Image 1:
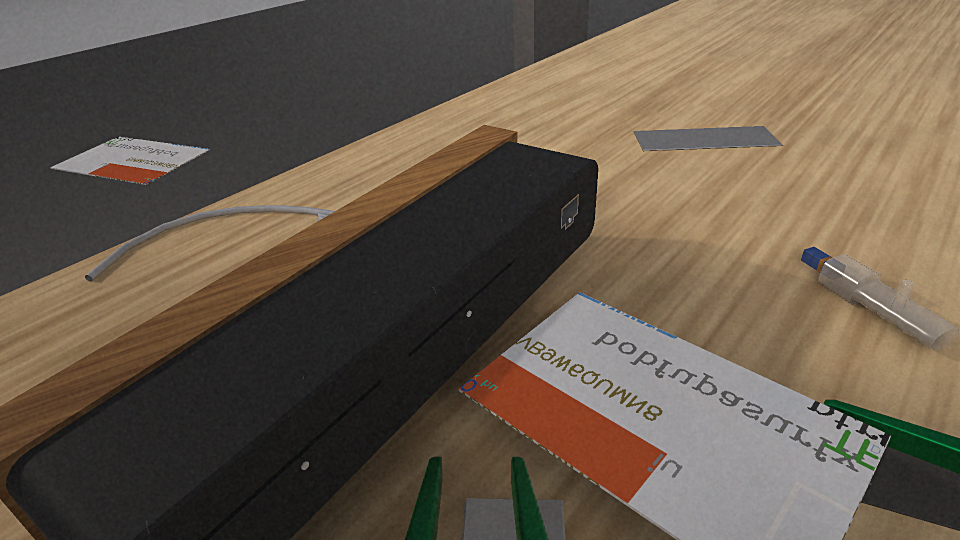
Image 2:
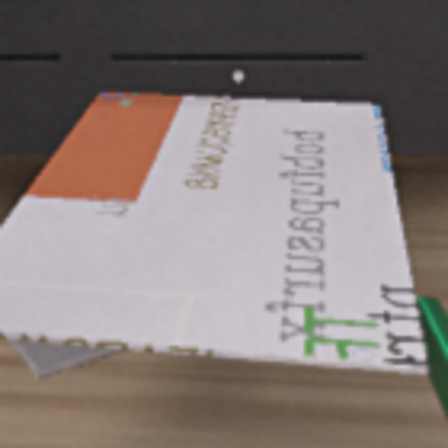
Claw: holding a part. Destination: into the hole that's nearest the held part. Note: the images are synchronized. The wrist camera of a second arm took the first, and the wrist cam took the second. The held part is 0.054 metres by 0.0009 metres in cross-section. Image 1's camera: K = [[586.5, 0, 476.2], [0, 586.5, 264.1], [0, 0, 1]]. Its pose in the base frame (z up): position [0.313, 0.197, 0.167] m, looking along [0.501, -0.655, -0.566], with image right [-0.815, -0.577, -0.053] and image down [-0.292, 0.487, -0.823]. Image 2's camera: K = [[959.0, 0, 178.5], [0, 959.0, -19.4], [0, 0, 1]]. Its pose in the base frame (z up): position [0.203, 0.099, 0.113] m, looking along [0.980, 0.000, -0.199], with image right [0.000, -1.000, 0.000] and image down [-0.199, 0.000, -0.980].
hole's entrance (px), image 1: (467, 303)
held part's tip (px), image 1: (524, 336)
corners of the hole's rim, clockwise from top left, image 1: (411, 352), (514, 259), (514, 263), (411, 356)
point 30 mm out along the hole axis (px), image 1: (554, 338)
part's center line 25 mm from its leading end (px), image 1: (597, 377)
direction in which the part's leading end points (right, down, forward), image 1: [-0.72, -0.35, 0.59]
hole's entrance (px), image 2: (238, 58)
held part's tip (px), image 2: (237, 100)
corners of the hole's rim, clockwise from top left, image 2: (115, 54), (362, 54), (362, 61), (115, 61)
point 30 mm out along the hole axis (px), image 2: (248, 103)
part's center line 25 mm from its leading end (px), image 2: (224, 146)
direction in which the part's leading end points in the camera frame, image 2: [0.14, -0.19, 0.97]
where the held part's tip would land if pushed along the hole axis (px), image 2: (231, 69)
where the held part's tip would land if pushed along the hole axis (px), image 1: (465, 312)

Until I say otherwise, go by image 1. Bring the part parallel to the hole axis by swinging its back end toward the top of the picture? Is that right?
yes

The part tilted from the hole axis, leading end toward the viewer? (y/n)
no

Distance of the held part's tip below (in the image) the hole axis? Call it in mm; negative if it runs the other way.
3

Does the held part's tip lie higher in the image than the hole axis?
no

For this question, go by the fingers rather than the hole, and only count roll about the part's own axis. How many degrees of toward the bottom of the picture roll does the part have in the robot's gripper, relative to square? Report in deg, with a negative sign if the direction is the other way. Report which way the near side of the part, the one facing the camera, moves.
0

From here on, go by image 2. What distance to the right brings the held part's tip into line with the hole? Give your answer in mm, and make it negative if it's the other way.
2

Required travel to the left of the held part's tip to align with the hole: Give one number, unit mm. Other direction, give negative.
-2
